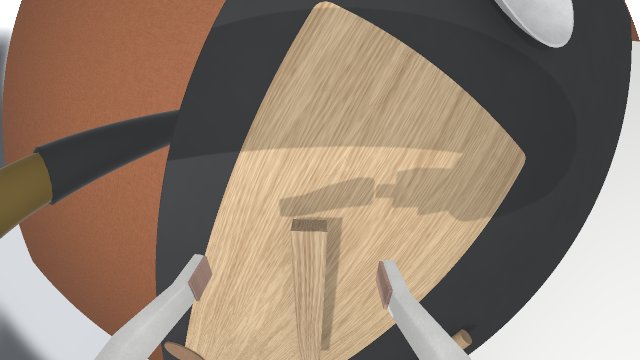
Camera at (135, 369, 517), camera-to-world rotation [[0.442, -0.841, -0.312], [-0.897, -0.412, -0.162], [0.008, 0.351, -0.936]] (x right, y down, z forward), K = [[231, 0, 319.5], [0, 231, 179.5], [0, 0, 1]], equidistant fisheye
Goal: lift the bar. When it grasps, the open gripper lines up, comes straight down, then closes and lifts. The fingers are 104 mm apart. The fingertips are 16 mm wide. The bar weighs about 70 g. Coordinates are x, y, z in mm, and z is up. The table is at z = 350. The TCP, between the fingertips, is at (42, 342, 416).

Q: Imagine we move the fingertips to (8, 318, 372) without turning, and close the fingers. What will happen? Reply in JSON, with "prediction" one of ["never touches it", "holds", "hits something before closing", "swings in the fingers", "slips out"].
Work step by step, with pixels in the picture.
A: Open fingertips: (247, 268) and (367, 270)
Their height above the table: 22 mm
Way in: clear.
Between the pads: nothing. They close 4 mm short of it.
Answer: {"prediction": "never touches it"}

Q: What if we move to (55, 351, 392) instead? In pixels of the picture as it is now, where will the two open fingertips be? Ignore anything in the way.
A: (214, 224) and (369, 227)

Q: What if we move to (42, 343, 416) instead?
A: (207, 264) and (375, 269)

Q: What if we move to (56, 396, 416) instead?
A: (142, 211) and (305, 220)

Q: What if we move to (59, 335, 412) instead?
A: (226, 248) and (399, 249)
